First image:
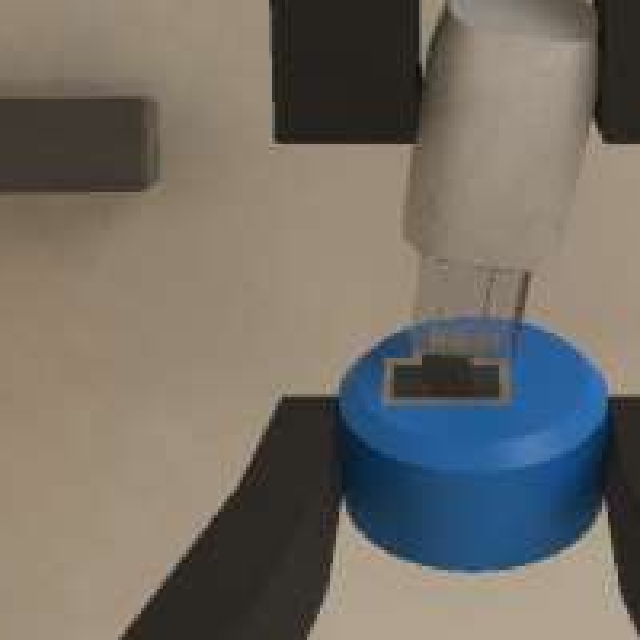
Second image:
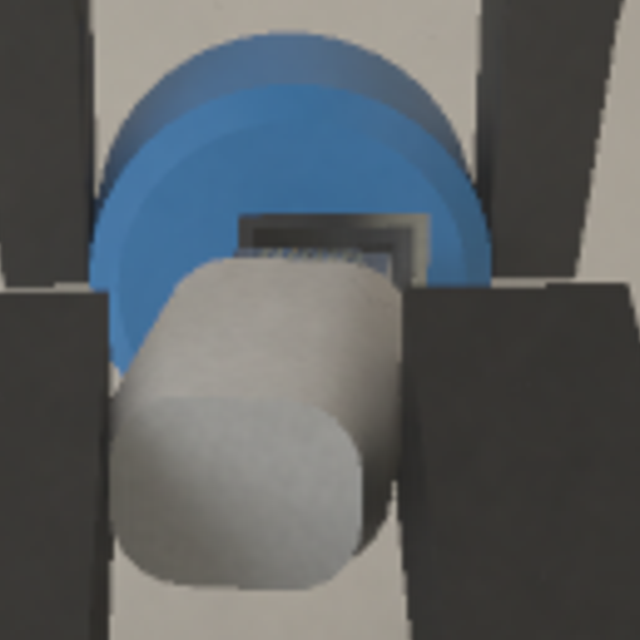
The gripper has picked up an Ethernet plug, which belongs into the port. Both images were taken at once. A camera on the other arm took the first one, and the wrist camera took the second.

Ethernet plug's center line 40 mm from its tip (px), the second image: x=239, y=481
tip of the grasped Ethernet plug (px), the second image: x=314, y=292
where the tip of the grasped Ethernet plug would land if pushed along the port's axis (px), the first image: x=461, y=385
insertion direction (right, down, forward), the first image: [0.00, 0.87, 0.50]
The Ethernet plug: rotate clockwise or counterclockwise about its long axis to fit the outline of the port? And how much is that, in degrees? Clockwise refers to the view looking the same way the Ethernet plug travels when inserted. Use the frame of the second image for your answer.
0°
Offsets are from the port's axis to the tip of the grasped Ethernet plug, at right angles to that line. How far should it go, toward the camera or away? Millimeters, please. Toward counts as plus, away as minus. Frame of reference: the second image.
-1.0 mm
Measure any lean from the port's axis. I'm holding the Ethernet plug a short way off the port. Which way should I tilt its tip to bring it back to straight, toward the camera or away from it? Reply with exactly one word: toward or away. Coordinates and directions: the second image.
toward
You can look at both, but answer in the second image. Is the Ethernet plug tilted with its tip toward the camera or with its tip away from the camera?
It's tilted 8° with its tip away from the camera.
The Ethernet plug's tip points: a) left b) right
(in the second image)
b
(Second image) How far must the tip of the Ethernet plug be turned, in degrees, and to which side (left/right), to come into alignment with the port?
8 degrees, left
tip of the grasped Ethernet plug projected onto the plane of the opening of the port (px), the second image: x=310, y=262
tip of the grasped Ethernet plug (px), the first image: x=461, y=341
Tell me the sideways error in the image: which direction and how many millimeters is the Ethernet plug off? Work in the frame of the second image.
Left, 1.6 mm
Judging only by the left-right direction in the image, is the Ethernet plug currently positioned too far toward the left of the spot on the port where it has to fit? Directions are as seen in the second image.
Yes
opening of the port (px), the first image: x=446, y=381
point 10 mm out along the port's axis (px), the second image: x=340, y=324
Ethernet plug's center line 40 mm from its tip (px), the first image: x=520, y=28
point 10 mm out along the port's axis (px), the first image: x=445, y=306
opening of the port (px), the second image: x=333, y=272
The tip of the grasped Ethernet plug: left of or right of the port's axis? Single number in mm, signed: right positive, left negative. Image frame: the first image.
+1.7
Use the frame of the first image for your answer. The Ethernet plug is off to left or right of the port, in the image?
Right
